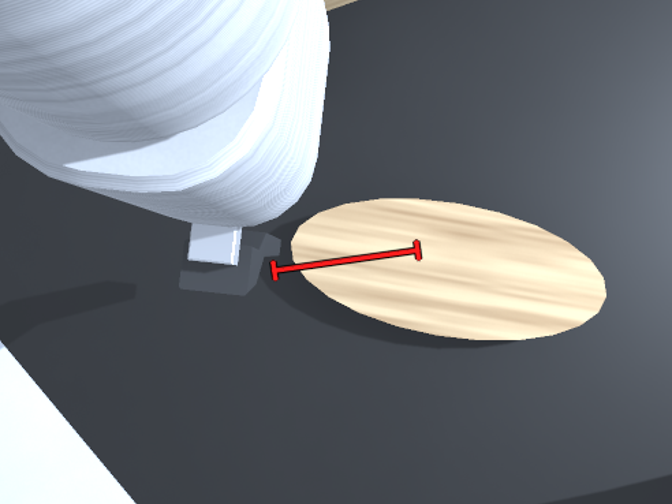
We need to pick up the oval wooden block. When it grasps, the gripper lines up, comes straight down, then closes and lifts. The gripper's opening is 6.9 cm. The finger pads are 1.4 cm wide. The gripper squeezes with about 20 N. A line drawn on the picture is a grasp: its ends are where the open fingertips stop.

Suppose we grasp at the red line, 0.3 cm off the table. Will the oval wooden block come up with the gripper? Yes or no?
No
